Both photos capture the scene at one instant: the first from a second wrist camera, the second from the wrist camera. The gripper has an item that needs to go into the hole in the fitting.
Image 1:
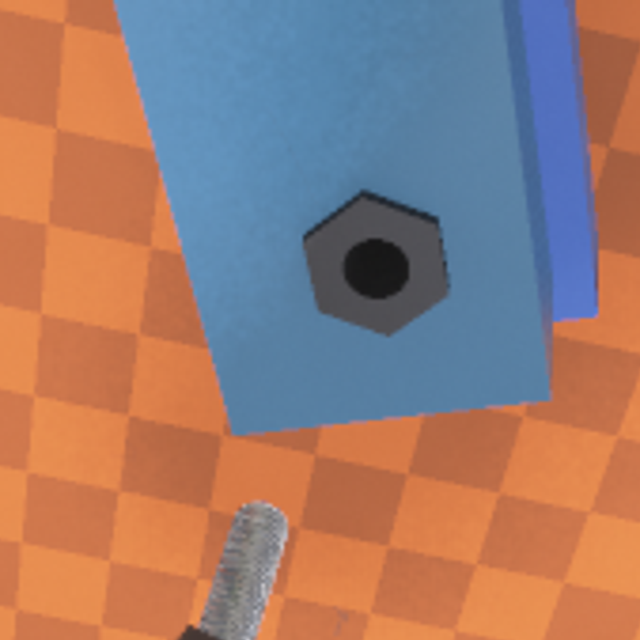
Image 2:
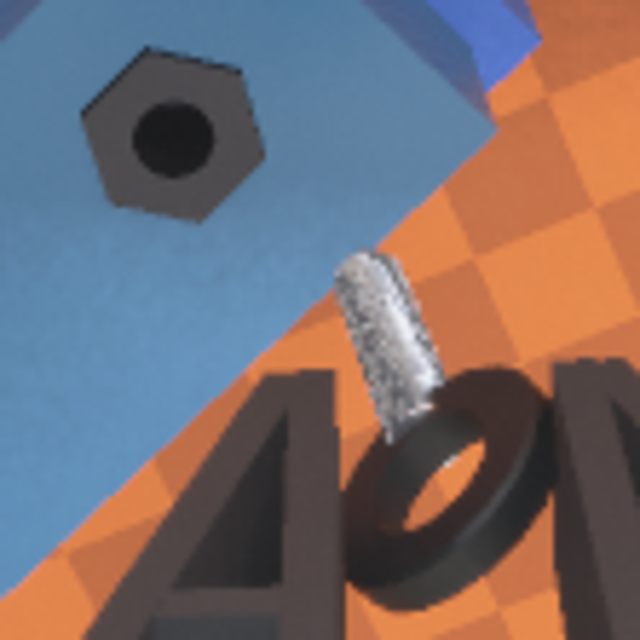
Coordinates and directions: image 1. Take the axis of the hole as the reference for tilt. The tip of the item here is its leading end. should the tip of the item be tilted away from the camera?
yes
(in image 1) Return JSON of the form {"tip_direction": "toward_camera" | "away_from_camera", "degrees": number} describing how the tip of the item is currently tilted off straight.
{"tip_direction": "toward_camera", "degrees": 3}
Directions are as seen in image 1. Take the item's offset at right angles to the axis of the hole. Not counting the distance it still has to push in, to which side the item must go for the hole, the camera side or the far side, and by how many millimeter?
To the camera side, 9 mm.
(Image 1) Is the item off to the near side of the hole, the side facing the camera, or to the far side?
far
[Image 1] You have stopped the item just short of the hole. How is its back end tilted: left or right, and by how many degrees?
Left, 5°
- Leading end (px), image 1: (262, 522)
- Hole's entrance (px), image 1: (376, 269)
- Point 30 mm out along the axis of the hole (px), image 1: (342, 530)
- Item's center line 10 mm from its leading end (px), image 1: (230, 620)
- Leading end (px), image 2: (369, 281)
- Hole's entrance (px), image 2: (173, 139)
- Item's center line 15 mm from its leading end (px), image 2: (420, 419)
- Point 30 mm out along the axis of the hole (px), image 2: (184, 353)
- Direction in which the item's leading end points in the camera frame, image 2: [-0.12, -0.48, 0.87]
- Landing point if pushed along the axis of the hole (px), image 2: (343, 149)
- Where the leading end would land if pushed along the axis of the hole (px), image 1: (290, 358)
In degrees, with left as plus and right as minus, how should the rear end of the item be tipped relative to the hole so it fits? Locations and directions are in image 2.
+5°
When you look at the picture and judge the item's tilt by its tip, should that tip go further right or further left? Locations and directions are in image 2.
The tip should go further right.
